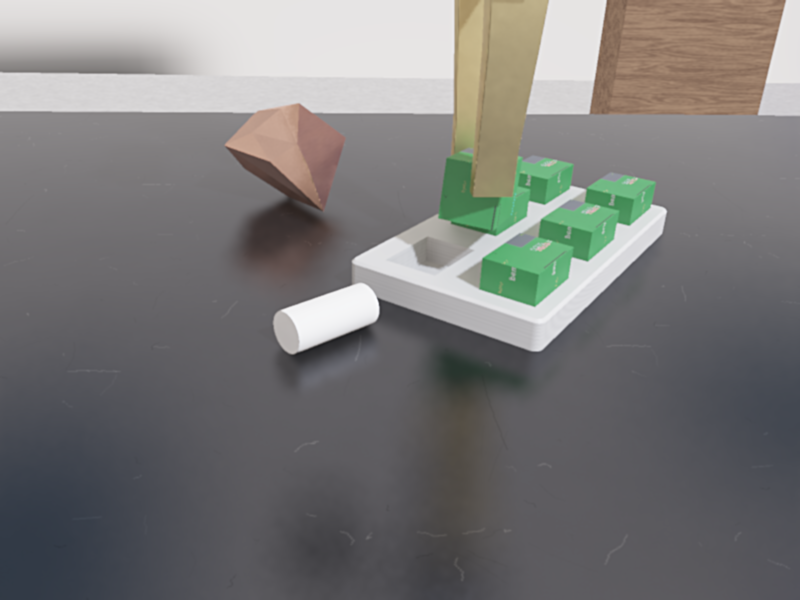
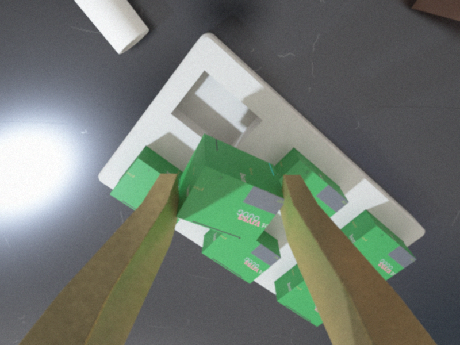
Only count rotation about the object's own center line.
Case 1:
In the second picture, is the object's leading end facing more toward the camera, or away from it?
away

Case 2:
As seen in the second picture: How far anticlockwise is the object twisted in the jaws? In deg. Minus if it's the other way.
-28

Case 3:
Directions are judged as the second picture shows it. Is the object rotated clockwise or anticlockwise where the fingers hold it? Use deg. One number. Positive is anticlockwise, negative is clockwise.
-28

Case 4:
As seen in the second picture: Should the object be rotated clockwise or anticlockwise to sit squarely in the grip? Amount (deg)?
anticlockwise, 28 degrees

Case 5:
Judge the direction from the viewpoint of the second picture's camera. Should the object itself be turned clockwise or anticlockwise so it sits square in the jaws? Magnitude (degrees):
anticlockwise, 28 degrees
